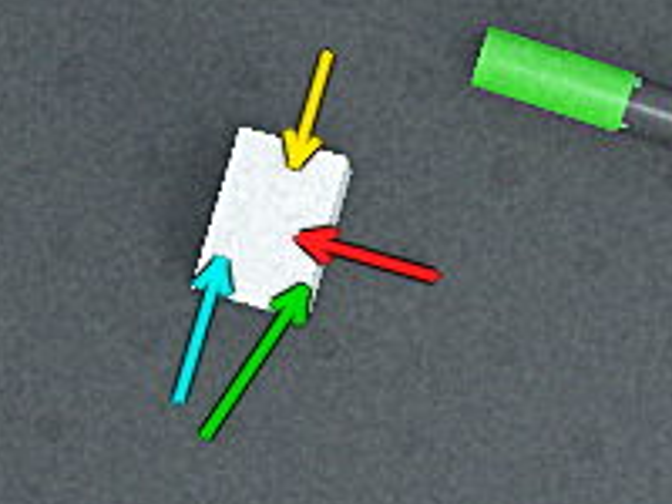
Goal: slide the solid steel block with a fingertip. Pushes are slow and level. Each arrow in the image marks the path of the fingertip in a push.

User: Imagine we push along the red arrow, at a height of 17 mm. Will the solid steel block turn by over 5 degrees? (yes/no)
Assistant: no
